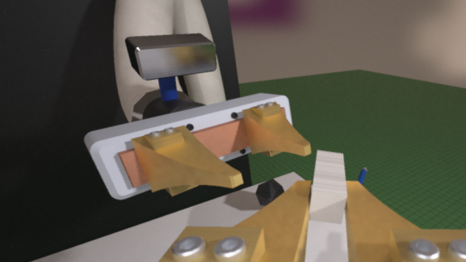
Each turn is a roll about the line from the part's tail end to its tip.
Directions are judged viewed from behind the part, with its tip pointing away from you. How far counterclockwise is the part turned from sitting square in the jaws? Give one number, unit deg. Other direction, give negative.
-7
